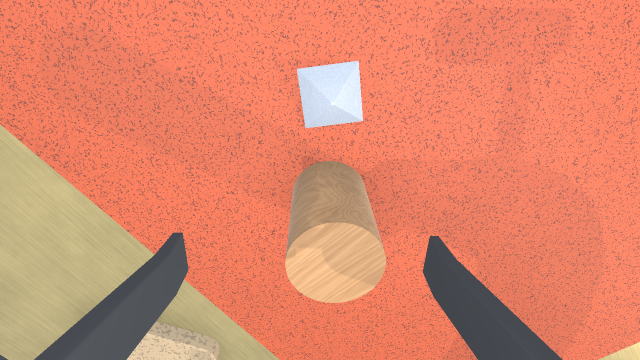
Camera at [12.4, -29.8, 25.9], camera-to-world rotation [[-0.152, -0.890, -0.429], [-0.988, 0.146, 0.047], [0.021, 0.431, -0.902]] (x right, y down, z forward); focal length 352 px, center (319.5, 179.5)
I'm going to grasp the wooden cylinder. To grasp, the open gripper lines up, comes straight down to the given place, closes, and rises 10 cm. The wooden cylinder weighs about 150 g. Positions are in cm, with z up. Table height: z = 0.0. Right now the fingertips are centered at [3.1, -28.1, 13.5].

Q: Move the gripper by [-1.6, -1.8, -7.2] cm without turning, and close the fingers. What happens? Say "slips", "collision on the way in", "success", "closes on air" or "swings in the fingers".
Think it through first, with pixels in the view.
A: Open fingertips: [259, 197] and [422, 200]
Their height above the table: 6.2 cm
Way in: clear.
The fingers overlap it by 2.8 cm from their tips.
They meet a corner or a slope.
That's too steep for friction to hold.
Answer: slips

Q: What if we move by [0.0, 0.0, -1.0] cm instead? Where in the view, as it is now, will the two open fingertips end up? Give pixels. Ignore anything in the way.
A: [193, 238] and [419, 241]

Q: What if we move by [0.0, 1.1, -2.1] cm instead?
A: [178, 228] and [391, 231]
